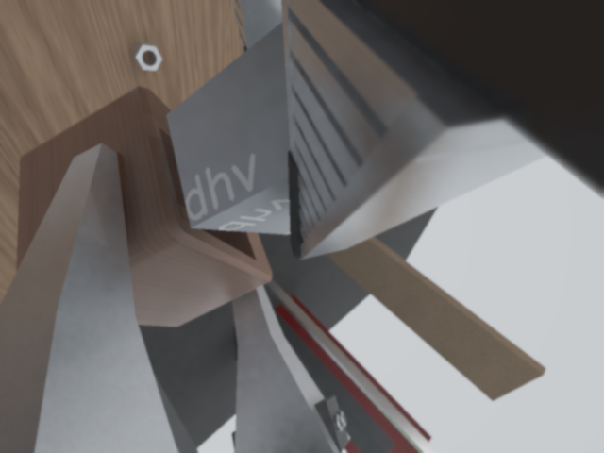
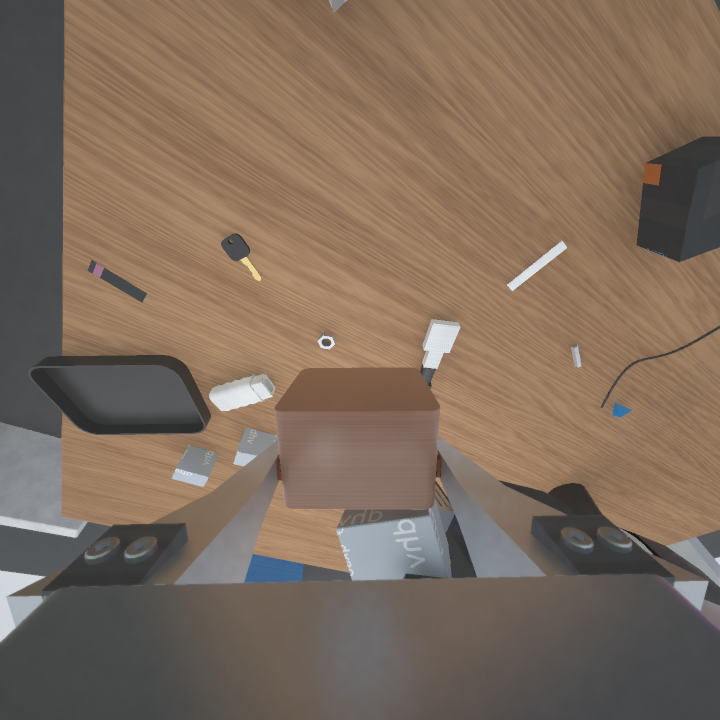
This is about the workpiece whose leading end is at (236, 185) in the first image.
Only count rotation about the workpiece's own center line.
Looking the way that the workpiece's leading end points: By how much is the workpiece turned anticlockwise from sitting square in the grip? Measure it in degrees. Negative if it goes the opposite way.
22
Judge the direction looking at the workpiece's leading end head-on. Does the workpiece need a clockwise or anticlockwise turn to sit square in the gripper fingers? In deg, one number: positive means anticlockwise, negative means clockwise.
22
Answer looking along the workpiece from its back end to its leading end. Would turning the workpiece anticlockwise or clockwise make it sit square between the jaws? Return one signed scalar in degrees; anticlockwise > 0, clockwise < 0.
-22
